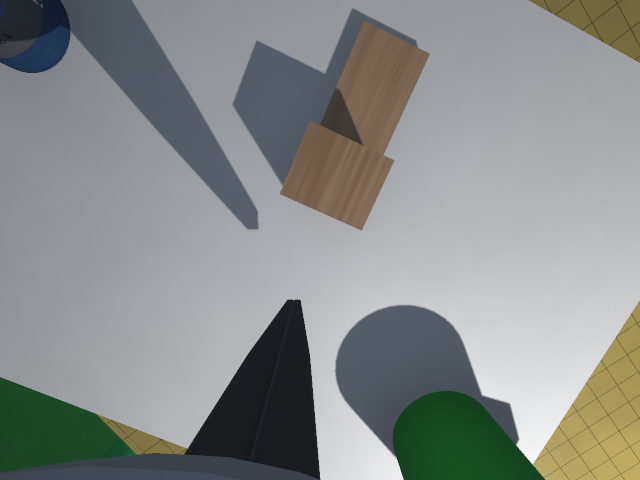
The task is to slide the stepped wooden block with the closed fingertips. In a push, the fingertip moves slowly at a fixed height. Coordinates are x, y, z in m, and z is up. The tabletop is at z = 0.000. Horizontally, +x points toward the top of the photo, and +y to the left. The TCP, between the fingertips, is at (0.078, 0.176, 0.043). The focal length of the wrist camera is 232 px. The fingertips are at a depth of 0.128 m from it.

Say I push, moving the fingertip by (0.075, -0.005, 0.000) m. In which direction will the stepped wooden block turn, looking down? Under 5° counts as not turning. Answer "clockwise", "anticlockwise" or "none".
clockwise
